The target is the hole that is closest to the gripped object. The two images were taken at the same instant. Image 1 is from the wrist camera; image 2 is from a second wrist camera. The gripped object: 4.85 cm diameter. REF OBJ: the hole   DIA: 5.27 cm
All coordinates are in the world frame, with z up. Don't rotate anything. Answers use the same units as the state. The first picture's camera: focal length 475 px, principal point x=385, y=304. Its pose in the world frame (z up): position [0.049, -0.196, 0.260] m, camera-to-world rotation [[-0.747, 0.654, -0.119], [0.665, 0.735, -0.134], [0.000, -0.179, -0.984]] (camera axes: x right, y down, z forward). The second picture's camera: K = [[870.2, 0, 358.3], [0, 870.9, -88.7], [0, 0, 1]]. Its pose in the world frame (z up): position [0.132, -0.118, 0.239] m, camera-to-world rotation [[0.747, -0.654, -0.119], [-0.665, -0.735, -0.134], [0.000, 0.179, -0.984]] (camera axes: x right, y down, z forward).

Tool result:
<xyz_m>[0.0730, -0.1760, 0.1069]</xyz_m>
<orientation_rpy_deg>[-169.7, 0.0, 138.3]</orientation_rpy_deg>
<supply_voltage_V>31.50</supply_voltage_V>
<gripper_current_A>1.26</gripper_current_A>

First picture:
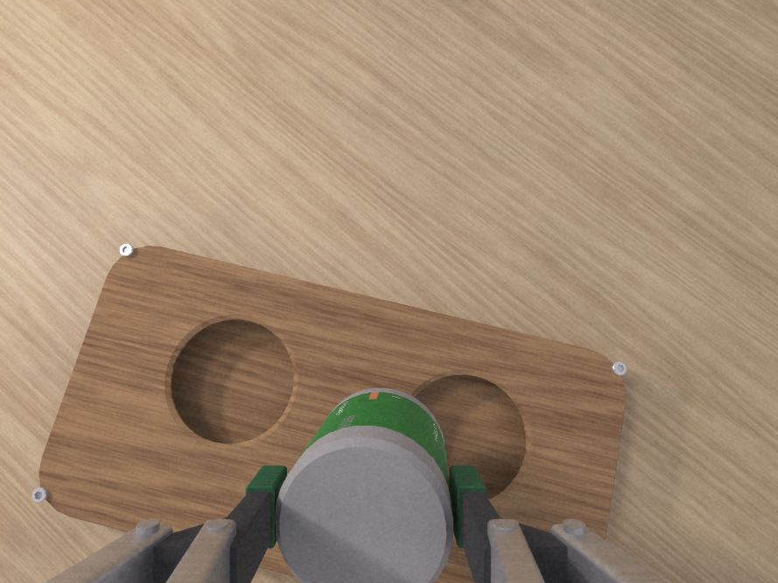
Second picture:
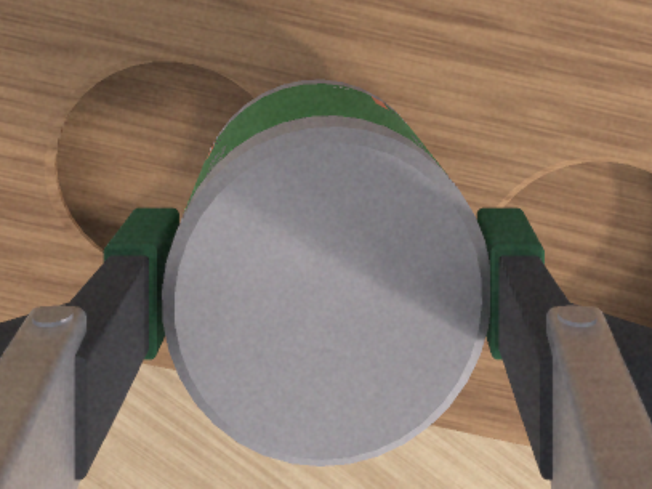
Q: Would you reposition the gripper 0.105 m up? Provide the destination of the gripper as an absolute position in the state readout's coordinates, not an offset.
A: [0.0730, -0.1760, 0.2119]
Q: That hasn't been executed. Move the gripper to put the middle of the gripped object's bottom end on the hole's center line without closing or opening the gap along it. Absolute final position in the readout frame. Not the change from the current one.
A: [0.0460, -0.1552, 0.1069]
